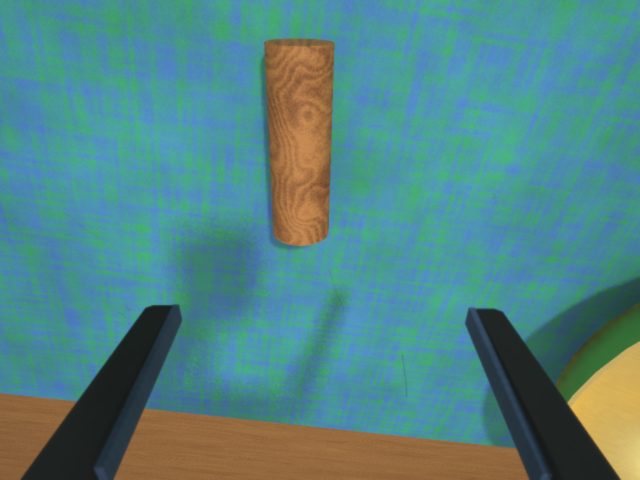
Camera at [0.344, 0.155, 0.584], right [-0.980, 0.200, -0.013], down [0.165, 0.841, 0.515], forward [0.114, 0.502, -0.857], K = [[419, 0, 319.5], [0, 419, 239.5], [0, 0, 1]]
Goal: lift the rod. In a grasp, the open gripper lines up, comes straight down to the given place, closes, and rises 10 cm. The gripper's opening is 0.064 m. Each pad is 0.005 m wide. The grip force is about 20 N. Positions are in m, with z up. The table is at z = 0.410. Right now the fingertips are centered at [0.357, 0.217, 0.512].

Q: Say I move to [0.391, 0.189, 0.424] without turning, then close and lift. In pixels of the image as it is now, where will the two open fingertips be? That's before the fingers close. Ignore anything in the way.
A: [138, 118] and [307, 119]

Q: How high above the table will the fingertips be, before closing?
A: 0.014 m

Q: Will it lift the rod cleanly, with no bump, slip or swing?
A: No.
